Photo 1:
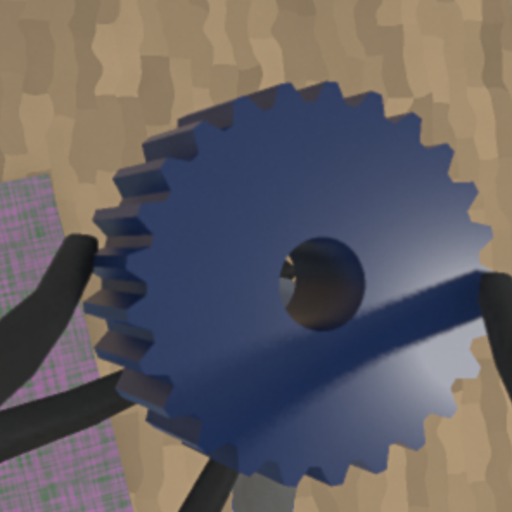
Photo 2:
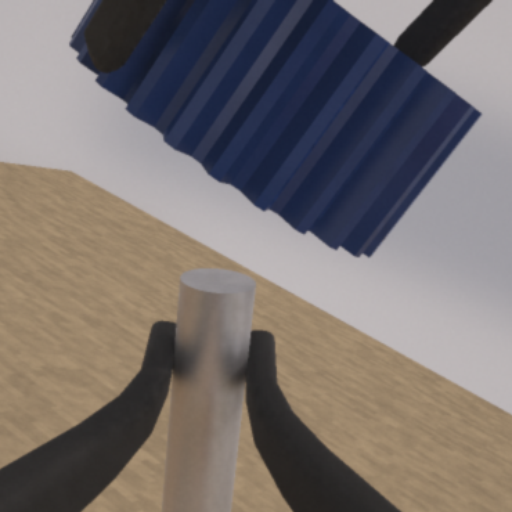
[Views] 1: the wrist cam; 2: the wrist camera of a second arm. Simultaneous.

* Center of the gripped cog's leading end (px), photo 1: (257, 279)
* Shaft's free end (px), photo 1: (277, 311)
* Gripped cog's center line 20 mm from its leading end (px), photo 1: (318, 283)
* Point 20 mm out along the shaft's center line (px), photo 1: (281, 261)
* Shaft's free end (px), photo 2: (218, 280)
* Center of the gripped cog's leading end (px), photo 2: (227, 144)
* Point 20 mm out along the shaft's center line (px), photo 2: (231, 136)
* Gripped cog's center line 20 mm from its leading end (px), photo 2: (321, 8)
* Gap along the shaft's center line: 19.6 mm
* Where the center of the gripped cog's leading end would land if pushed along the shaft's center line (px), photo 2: (213, 289)
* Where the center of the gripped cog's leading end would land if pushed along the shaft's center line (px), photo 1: (255, 326)

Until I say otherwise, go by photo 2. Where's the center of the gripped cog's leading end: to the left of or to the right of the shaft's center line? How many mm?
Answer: Left, 0.5 mm

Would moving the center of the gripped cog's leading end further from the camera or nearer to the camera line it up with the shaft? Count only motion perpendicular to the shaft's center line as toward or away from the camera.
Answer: Further

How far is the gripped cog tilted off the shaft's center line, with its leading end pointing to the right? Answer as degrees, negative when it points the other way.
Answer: -29.4

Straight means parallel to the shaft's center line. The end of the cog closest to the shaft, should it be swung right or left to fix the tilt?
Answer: It should be swung right.
